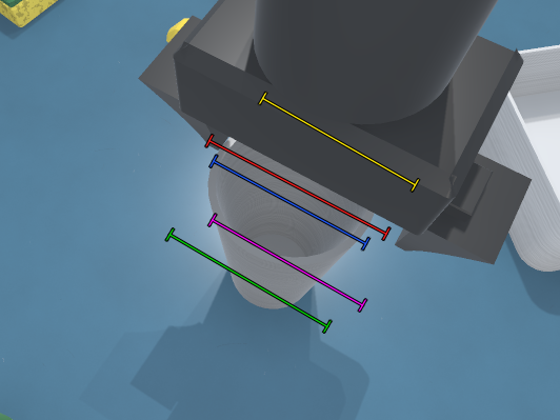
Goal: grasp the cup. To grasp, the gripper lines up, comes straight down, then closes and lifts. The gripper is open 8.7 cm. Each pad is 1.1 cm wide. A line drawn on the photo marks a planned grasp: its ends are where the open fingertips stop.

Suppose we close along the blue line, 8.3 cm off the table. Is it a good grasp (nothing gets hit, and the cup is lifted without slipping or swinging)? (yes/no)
yes
